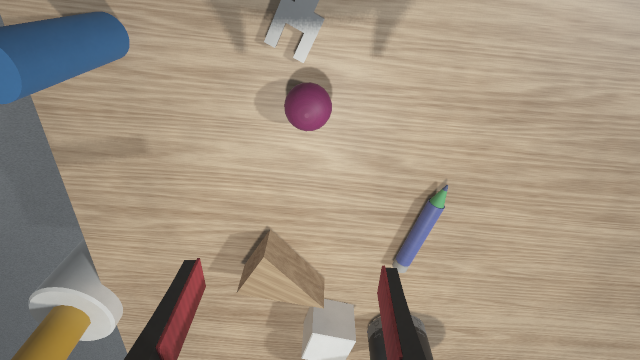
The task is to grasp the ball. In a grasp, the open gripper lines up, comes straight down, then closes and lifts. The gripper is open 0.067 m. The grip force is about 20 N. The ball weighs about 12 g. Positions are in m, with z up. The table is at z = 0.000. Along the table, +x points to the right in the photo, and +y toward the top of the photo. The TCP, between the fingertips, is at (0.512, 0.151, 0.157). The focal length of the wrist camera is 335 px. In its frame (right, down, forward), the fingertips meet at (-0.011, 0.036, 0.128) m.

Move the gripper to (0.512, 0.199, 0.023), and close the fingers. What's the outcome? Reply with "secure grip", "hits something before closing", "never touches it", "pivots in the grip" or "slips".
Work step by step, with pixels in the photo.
Open fingertips: (254, 64) and (358, 67)
Their height above the table: 0.023 m
Way in: clear.
Between the pads: nothing. They close 0.007 m to the side of it.
Answer: never touches it

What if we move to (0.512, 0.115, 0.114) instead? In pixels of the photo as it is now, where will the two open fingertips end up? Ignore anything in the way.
(240, 261) and (363, 266)

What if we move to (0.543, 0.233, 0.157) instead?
(265, 44) and (532, 54)

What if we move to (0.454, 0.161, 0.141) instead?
(70, 223) and (233, 229)

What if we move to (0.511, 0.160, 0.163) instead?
(188, 267) and (379, 274)

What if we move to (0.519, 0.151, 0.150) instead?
(226, 259) and (394, 266)

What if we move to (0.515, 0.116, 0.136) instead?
(235, 290) and (373, 296)
